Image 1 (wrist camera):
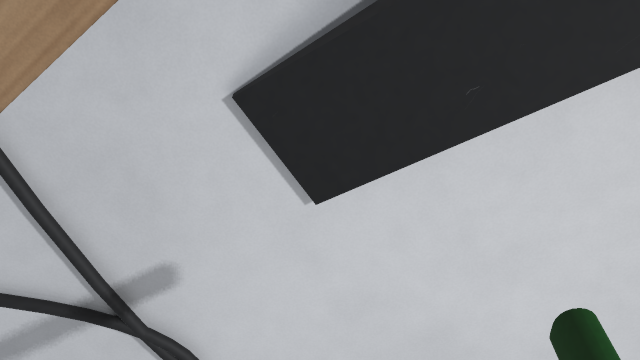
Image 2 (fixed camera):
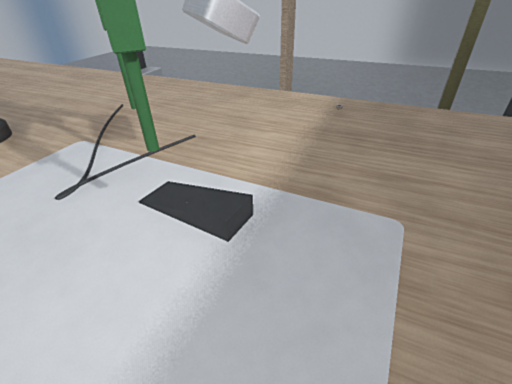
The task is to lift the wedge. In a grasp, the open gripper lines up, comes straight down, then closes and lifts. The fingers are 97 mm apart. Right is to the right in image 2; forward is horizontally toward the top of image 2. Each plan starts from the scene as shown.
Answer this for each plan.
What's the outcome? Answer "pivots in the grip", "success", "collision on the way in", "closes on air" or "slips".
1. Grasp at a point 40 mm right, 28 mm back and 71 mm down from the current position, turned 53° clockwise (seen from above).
success
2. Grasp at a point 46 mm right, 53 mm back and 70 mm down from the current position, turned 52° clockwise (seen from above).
success
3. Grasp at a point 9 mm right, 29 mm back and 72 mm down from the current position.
slips
